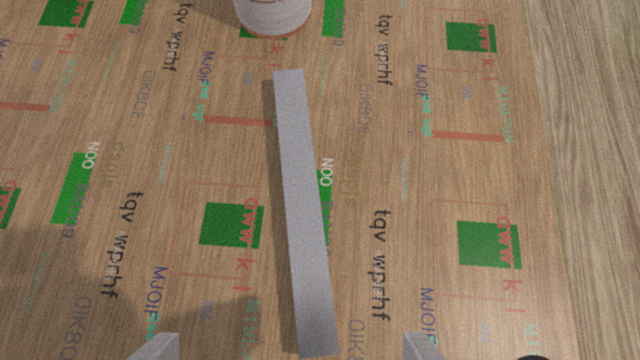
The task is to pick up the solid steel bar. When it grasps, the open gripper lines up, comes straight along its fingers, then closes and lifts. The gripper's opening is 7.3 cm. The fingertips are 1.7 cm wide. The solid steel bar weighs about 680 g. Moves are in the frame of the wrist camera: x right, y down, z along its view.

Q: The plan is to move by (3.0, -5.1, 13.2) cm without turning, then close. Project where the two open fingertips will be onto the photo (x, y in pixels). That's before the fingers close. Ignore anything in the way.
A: (297, 189) and (400, 189)

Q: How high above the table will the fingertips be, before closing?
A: 0.6 cm

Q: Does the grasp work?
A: No.

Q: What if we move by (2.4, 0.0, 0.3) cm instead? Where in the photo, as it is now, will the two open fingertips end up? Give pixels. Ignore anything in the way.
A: (254, 353) and (472, 352)

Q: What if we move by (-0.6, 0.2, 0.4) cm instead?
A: (167, 357) and (383, 356)

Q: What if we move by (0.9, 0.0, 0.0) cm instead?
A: (207, 357) and (430, 357)

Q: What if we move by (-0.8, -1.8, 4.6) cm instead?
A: (202, 267) and (361, 267)

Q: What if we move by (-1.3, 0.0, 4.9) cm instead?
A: (193, 304) and (349, 303)
